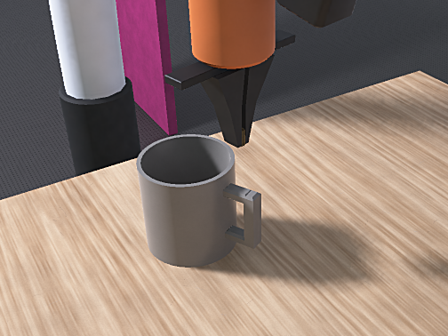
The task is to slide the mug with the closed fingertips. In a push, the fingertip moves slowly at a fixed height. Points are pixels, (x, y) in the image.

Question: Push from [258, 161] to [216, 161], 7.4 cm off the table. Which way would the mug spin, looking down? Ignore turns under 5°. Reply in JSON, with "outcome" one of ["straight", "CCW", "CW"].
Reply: {"outcome": "CCW"}
